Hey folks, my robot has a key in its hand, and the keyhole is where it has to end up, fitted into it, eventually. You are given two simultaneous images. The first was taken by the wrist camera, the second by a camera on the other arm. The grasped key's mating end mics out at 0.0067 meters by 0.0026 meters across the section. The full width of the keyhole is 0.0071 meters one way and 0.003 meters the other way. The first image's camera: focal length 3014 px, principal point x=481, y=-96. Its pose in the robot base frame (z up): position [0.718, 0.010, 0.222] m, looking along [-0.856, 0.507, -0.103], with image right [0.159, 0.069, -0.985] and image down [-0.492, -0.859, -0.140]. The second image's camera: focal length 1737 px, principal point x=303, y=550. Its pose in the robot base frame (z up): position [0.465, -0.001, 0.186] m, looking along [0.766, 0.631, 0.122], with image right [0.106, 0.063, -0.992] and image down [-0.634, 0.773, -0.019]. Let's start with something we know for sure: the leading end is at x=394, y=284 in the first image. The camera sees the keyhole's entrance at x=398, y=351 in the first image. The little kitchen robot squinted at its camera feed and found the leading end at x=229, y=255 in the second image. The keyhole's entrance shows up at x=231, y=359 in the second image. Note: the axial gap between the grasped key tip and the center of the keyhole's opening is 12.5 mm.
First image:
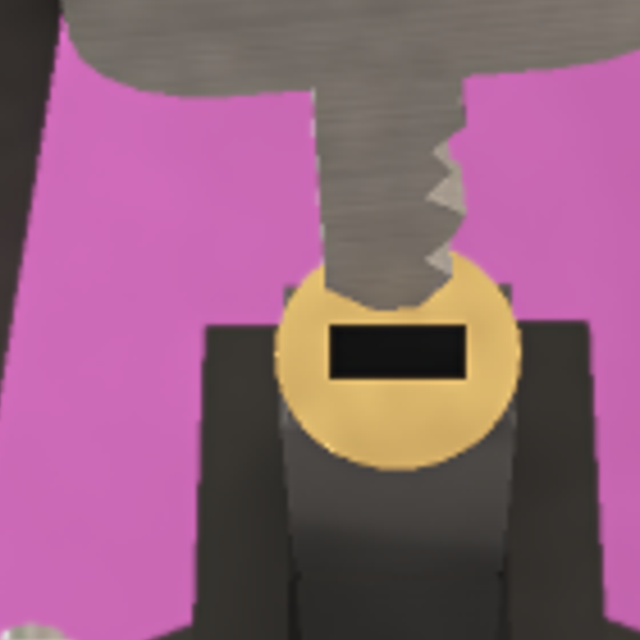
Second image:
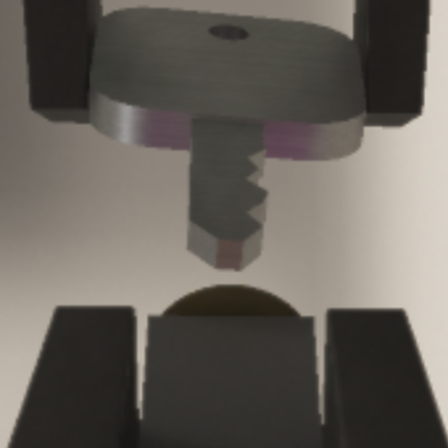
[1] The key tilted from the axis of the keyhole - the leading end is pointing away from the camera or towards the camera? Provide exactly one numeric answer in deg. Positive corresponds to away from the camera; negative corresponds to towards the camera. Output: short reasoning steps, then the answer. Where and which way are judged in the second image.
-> Leading end at x=229, y=255
30 mm back along its center line: x=227, y=104
If it were straight, that would be at x=230, y=93
The difference has a component of 11.2 px away from the camera
At about 10.14 px/mm, that's 11.2 / 10.14 = 1.1 mm
Its back end leans asin(1.1 / 30) = 2° that way, so its leading end points towards the camera
Answer: -2

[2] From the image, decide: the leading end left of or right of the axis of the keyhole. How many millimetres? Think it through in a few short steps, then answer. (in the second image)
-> Leading end at x=229, y=255, keyhole at x=231, y=359
Gap along the axis ≈ 12.5 mm
Pushed straight in, it lands at x=229, y=340
Its miss has a component of 2.1 px left
Scale that way ≈ 13.56 px/mm
Offset = 2.1 / 13.56 = 0.2 mm
Answer: 0.2 mm left

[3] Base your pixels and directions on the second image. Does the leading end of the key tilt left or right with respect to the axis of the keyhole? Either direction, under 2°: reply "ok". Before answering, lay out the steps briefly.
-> Leading end at x=229, y=255
30 mm back along its center line: x=227, y=104
If it were straight, that would be at x=230, y=93
The difference has a component of 2.1 px left
At about 10.8 px/mm, that's 2.1 / 10.8 = 0.2 mm
Its back end leans asin(0.2 / 30) = 0° that way
Answer: ok

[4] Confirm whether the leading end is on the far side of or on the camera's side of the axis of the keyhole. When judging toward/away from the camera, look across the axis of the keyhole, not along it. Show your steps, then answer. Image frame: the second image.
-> The second image: leading end at x=229, y=255, keyhole at x=231, y=359
The first image: leading end at x=394, y=284, keyhole at x=398, y=351
Let g be the gap along the axis, d the offset away from the second image's camera, and s the offset to the right in the second image
s ≈ -0.2 mm
In the second image it looks 8.2 mm out along the axis: 0.54 g - 0.84 d = 8.2
In the first image it looks 3.2 mm out along the axis: 0.37 g + 0.93 d + 0.01 s = 3.2
Solving: g = 12.7 mm, d = -1.6 mm
Answer: Camera's side

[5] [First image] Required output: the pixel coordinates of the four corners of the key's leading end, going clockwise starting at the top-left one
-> x=371, y=261, x=413, y=258, x=418, y=307, x=376, y=311

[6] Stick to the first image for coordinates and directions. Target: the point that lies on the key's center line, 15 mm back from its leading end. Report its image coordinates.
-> x=391, y=137

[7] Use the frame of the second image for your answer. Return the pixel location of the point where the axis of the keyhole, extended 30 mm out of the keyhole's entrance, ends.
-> x=231, y=172

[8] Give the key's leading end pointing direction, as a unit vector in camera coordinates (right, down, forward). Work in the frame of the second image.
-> [0.04, 0.60, -0.80]

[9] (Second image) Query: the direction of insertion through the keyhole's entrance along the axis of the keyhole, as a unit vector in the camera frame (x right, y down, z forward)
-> [0.03, 0.63, -0.78]

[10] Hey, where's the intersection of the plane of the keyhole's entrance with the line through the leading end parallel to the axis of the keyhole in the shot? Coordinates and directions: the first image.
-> x=395, y=381

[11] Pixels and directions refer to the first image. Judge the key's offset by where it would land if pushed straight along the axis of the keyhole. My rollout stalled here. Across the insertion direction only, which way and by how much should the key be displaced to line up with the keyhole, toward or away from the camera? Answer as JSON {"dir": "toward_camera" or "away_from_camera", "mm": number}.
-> {"dir": "away_from_camera", "mm": 1.6}

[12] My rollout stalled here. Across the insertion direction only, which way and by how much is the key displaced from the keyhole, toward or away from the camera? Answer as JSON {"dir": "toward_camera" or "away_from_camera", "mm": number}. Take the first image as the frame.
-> {"dir": "toward_camera", "mm": 1.6}
